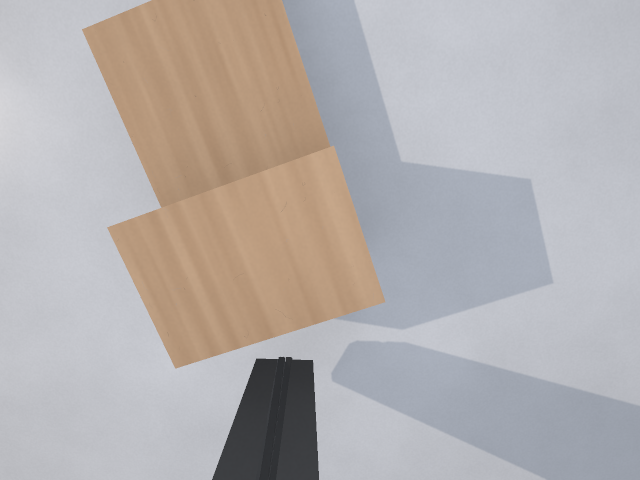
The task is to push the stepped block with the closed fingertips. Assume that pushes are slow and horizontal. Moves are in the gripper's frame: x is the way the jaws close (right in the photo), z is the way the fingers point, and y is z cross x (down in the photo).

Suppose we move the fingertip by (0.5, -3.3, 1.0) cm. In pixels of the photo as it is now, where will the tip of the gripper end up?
(306, 265)

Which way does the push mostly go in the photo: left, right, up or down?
up

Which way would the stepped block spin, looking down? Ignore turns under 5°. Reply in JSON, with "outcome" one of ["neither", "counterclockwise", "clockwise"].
{"outcome": "counterclockwise"}

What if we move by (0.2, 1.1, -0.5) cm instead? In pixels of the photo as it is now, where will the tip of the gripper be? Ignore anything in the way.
(291, 413)
